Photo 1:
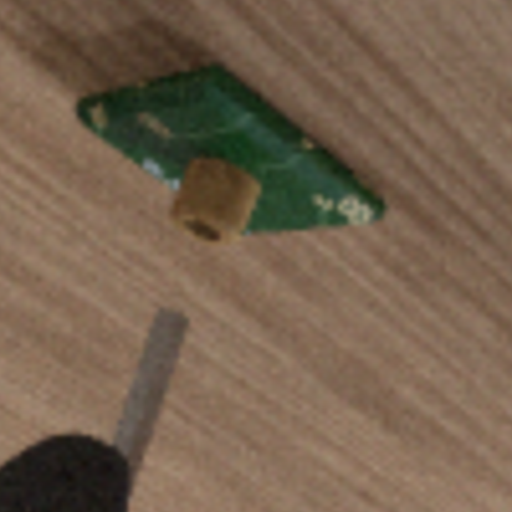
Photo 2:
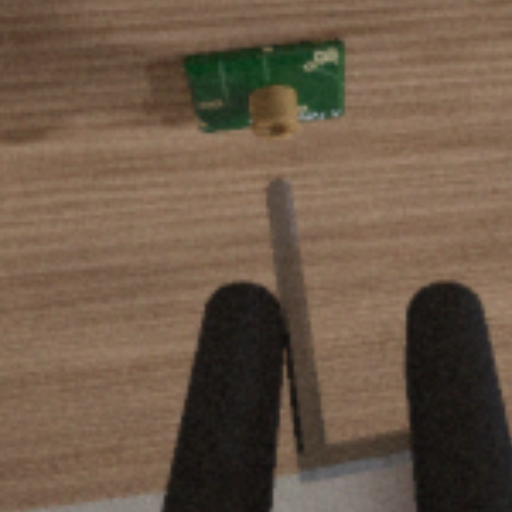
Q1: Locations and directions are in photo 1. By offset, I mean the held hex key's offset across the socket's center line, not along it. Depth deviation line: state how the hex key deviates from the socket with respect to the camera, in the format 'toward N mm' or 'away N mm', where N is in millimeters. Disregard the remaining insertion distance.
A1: toward 1 mm
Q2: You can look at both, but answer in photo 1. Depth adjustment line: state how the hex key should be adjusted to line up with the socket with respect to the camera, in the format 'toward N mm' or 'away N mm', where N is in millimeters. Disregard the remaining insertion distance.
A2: away 1 mm
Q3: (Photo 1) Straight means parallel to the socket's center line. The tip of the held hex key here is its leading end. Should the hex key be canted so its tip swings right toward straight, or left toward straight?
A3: Right
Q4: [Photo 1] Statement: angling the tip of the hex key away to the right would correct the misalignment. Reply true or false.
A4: true
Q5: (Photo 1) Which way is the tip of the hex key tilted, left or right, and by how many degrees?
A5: Left, 3.7 degrees
